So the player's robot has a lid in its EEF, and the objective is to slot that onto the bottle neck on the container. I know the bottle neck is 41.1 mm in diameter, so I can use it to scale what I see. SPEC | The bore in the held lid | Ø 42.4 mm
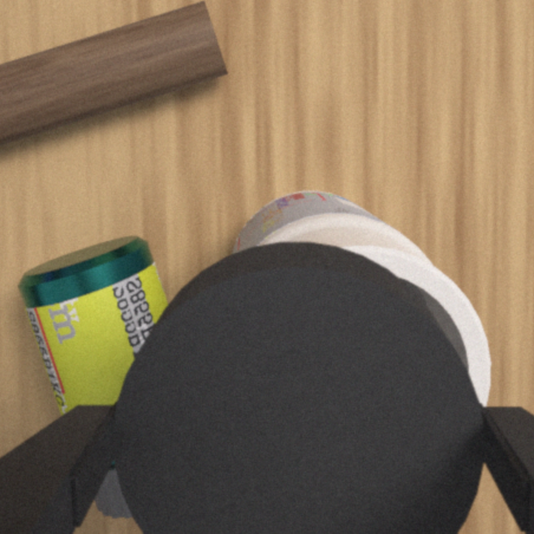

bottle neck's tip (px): (360, 379)
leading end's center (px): (296, 394)
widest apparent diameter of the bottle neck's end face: 257 px
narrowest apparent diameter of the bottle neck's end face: 247 px
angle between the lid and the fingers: 0°
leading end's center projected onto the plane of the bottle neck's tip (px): (293, 379)
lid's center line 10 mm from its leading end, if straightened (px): (302, 427)
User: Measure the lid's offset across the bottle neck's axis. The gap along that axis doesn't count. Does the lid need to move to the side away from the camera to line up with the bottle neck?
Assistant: Yes
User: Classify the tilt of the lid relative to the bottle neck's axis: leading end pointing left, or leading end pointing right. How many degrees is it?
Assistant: 5° right
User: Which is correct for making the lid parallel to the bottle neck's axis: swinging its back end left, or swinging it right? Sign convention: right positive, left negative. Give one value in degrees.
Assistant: 5
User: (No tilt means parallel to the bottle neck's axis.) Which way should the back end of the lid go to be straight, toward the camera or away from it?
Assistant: Toward the camera, by 2°.
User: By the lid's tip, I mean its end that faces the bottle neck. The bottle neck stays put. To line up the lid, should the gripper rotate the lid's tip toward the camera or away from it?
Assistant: Rotate the tip 2° away from the camera.
